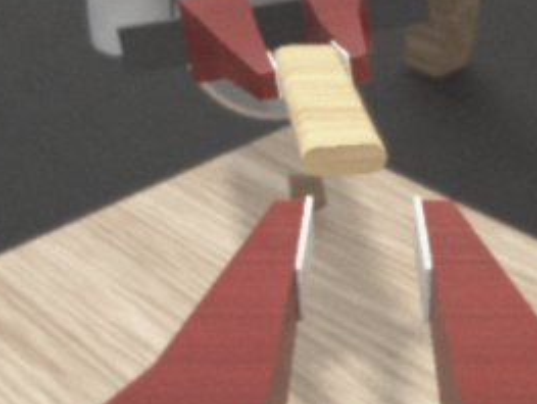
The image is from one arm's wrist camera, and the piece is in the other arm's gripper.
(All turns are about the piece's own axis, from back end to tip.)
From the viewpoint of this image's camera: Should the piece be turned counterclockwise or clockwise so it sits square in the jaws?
counterclockwise
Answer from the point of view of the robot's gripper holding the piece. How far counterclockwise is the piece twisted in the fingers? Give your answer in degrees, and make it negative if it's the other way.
8
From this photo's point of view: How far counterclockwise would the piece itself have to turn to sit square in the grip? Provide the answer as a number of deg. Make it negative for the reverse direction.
8
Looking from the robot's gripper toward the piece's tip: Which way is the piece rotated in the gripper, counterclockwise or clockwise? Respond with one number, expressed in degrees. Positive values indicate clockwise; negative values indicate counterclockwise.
-8
